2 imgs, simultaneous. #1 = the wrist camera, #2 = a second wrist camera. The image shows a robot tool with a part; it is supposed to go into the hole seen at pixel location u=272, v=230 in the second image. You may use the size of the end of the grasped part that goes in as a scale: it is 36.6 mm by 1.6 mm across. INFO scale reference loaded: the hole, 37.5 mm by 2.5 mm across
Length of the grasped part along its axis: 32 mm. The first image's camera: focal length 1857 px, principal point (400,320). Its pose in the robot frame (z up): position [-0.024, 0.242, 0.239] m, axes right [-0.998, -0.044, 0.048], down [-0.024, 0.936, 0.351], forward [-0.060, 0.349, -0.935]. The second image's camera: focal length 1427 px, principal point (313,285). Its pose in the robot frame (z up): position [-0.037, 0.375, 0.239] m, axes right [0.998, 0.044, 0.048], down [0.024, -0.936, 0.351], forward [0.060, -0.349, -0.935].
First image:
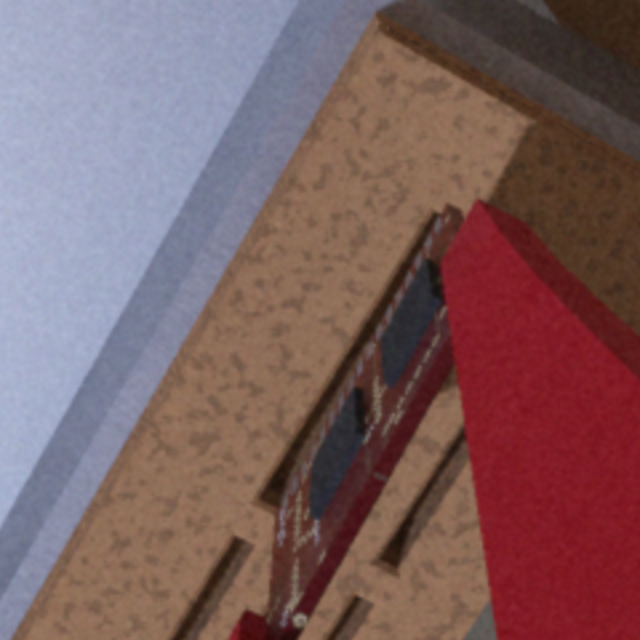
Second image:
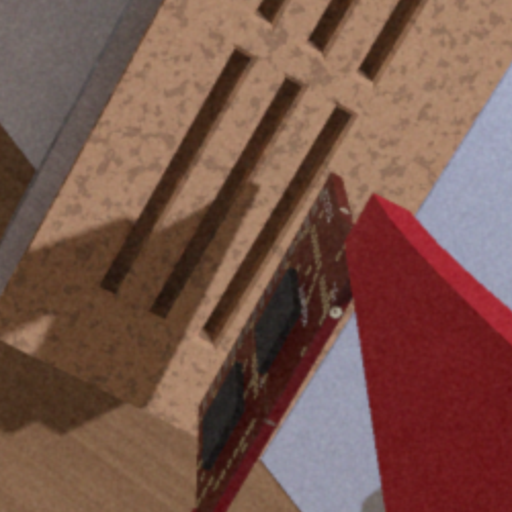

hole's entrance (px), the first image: (354,366)
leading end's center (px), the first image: (365,365)
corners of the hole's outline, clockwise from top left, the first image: (434,212), (456,224), (278,511), (257,501)
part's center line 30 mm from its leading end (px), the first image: (371,483)
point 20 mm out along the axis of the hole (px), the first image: (359,444)
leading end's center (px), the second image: (268,294)
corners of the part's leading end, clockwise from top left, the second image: (331,170), (342,176), (209,410), (198,405)
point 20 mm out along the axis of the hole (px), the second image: (276,281)
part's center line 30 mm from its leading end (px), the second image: (277,405)
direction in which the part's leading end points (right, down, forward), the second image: [-0.06, -0.40, 0.92]
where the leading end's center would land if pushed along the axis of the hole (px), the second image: (266,263)
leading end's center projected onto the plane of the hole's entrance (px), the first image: (362,323)
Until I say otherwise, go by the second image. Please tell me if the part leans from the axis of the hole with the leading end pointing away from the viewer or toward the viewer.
toward
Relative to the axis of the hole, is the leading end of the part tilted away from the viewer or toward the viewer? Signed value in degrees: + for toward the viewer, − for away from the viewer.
+3
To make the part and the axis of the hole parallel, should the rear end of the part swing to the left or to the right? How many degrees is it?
left, 1°
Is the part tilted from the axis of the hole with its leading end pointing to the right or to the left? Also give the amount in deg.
left, 1°
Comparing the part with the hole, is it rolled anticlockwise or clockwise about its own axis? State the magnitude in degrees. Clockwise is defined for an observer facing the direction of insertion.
anticlockwise, 2°
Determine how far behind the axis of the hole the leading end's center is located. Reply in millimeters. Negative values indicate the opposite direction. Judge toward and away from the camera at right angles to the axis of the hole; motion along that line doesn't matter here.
+5
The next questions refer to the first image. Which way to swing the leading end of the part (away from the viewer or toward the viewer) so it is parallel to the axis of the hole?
toward
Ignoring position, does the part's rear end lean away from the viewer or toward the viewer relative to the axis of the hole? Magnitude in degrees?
toward, 3°
